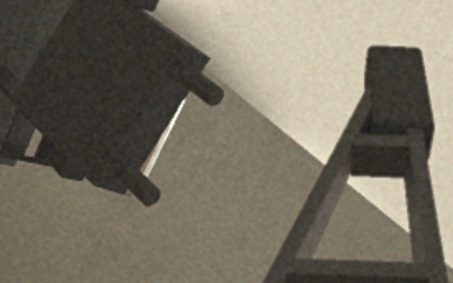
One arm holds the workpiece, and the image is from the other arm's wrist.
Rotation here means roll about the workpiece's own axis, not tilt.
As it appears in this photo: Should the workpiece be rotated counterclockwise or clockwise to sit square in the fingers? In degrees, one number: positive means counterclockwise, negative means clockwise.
9
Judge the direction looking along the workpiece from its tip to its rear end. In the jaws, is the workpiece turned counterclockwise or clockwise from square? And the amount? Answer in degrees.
9° clockwise
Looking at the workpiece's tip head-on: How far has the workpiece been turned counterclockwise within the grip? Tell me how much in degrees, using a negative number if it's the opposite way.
-9
